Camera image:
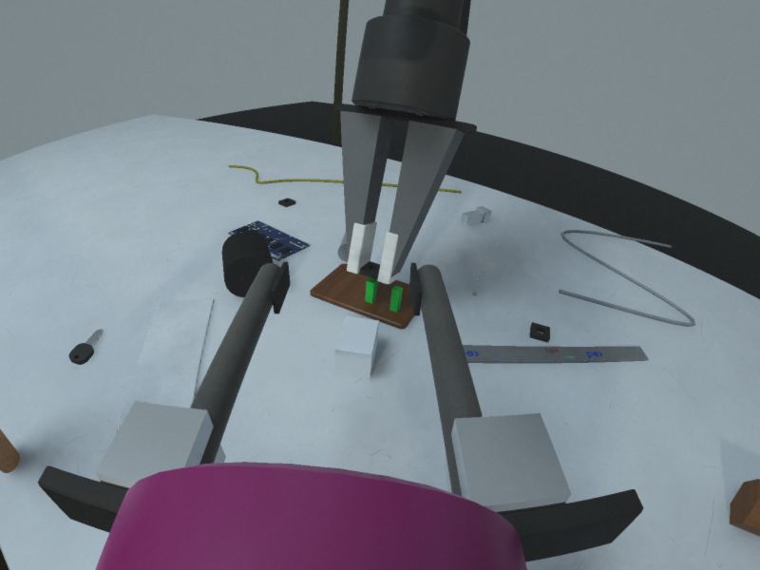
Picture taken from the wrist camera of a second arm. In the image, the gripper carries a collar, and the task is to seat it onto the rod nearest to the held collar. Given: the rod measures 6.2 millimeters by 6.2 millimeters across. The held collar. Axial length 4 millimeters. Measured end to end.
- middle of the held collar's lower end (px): (373, 272)
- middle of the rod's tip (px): (372, 280)
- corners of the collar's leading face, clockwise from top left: (359, 273), (369, 265), (387, 272), (378, 280)
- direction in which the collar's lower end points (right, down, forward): [-0.12, 0.87, 0.49]
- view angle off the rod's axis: 57°
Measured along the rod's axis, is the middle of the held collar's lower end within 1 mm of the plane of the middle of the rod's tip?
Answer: no
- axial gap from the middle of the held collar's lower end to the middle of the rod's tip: 6.7 mm
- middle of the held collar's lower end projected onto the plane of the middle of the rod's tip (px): (373, 280)
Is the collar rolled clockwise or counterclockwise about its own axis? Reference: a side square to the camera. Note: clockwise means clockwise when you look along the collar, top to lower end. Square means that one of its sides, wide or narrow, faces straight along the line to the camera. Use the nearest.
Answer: clockwise
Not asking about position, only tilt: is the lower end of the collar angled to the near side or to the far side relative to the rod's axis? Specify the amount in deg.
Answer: near side, 4°
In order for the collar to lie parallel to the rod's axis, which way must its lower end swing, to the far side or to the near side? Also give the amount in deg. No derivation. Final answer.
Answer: far side, 4°
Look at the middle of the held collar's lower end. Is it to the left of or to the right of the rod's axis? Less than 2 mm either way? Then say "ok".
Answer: ok
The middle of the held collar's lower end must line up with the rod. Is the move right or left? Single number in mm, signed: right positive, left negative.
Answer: -0.8
